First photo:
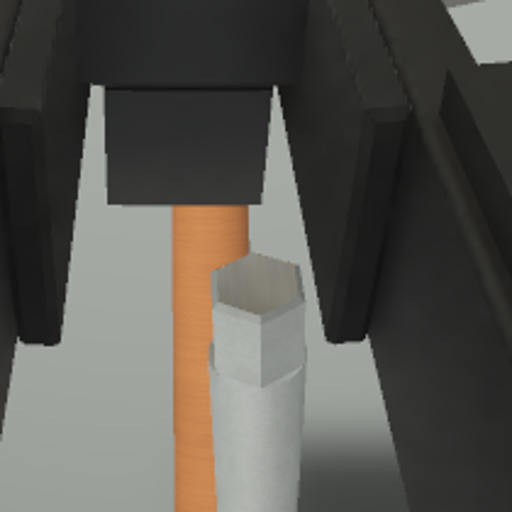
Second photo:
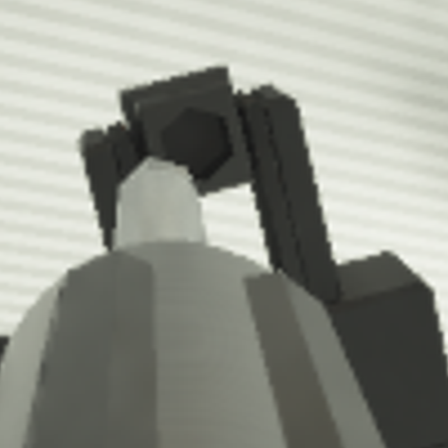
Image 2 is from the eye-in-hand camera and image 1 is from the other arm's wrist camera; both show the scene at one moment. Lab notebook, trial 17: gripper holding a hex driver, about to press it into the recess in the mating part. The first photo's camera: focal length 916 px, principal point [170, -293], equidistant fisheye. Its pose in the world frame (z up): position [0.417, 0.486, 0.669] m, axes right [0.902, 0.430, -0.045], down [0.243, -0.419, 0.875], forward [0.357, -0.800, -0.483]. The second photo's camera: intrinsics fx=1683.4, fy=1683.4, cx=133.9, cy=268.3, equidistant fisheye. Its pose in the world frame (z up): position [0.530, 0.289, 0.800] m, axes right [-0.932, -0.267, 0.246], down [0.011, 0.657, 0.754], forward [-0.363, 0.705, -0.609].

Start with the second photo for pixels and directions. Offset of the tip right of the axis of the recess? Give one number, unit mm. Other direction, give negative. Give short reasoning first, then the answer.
Tip at [158, 194], recess at [197, 144]
Gap along the axis ≈ 12.9 mm
Pushed straight in, it lands at [151, 185]
Its miss has a component of 45.3 px left
Scale that way ≈ 8.33 px/mm
Offset = 45.3 / 8.33 = 5.4 mm
=> -5.4
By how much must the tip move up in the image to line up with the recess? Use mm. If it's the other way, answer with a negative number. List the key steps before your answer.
Tip at [158, 194], recess at [197, 144]
Gap along the axis ≈ 12.9 mm
Pushed straight in, it lands at [151, 185]
Its miss has a component of 41.3 px down in the image
Scale that way ≈ 8.32 px/mm
Offset = 41.3 / 8.32 = 5.0 mm
=> 5.0
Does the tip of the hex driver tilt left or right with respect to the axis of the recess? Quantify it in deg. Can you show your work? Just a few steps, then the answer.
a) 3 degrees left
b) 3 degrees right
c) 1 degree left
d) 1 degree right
Tip at [158, 194]
50 mm back along its center line: [163, 299]
If it were straight, that would be at [195, 247]
The difference has a component of 31.7 px left
At about 12.03 px/mm, that's 31.7 / 12.03 = 2.6 mm
Its back end leans asin(2.6 / 50) = 3° that way, so its tip points right
=> b
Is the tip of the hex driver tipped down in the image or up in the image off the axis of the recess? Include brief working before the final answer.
Tip at [158, 194]
50 mm back along its center line: [163, 299]
If it were straight, that would be at [195, 247]
The difference has a component of 51.8 px down in the image
At about 11.95 px/mm, that's 51.8 / 11.95 = 4.3 mm
Its back end leans asin(4.3 / 50) = 5° that way, so its tip points up in the image
=> up
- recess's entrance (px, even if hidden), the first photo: [182, 153]
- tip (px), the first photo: [257, 283]
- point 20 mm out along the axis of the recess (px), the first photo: [177, 301]
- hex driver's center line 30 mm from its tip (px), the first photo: [257, 457]
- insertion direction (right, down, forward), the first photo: [0.02, -0.96, -0.27]
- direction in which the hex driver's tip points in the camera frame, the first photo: [-0.06, -0.98, -0.20]
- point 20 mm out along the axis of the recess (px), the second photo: [212, 154]
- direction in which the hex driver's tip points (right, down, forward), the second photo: [0.00, -0.22, 0.98]
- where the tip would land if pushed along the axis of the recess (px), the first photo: [268, 182]
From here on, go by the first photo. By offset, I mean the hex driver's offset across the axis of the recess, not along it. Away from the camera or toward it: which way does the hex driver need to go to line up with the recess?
away
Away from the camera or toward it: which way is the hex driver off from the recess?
toward
